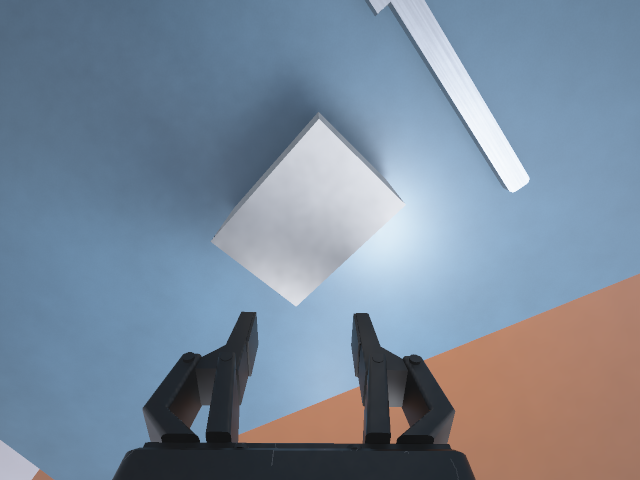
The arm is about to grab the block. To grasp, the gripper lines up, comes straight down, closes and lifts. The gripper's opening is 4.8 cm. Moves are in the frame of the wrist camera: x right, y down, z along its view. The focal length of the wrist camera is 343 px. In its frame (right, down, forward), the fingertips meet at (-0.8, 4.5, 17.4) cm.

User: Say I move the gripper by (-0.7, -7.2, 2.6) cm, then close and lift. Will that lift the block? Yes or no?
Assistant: No

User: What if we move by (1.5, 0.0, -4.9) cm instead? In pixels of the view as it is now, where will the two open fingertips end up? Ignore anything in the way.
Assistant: (274, 363) and (406, 364)

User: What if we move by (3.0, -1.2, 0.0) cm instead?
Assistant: (317, 304) and (411, 305)

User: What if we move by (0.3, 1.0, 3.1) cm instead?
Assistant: (271, 331) and (351, 332)

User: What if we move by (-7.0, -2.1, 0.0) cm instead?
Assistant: (119, 287) and (214, 288)

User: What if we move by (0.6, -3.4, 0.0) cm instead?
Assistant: (269, 261) and (364, 262)

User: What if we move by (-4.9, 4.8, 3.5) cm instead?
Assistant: (188, 391) and (267, 392)

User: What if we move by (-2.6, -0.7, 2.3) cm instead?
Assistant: (219, 305) and (302, 306)

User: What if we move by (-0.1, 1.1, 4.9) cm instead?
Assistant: (269, 325) and (343, 326)
